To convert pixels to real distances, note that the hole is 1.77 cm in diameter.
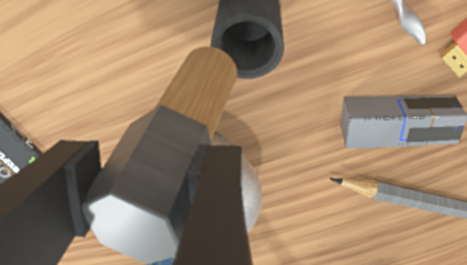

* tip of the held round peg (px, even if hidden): [211, 68]
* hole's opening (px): [247, 48]
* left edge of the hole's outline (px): [219, 45]
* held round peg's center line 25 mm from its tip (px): [185, 119]
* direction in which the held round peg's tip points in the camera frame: [0.13, -0.53, 0.84]
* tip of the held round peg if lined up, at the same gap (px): [246, 64]
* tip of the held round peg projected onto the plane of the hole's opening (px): [214, 52]

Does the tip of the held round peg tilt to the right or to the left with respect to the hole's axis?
right

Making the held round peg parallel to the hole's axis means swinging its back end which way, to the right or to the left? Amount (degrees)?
10.6° right

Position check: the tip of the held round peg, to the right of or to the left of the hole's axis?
left

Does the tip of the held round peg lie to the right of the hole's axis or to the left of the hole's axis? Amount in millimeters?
10.0 mm left

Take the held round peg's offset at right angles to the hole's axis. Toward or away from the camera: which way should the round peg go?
Toward the camera

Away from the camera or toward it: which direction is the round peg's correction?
Toward the camera.
